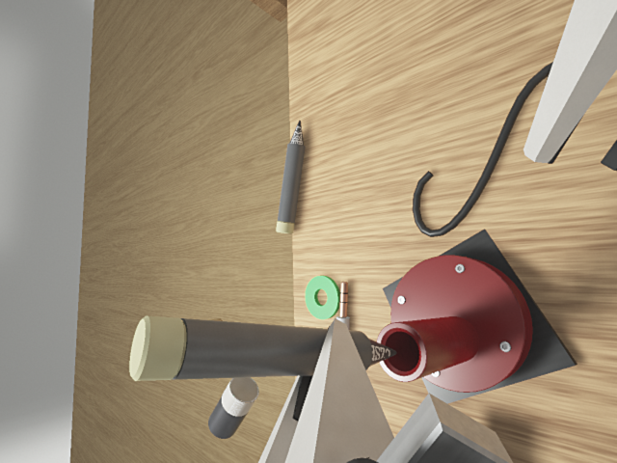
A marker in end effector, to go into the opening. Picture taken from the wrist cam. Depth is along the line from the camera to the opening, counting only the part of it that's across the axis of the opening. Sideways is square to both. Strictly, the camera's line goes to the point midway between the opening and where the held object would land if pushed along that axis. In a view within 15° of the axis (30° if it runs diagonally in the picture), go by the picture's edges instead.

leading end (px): (395, 352)
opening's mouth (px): (399, 351)
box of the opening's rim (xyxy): [383, 331, 417, 372]
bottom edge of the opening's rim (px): (405, 372)
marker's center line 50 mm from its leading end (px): (310, 350)
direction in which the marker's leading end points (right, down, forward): [0.80, 0.22, 0.56]
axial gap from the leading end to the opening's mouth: 1.2 mm
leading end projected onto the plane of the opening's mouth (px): (396, 352)
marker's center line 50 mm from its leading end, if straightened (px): (323, 368)
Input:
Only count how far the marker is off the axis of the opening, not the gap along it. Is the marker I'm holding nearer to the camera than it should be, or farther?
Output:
It's farther than it should be.
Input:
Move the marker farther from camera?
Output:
No
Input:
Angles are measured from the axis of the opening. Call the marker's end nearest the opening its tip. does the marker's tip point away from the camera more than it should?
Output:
no
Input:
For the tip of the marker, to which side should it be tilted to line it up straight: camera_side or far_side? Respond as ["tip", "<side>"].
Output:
["tip", "far_side"]
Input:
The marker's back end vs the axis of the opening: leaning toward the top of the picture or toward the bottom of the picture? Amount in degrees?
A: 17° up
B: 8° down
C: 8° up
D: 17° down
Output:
C
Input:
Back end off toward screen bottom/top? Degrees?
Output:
Toward screen top, 8°
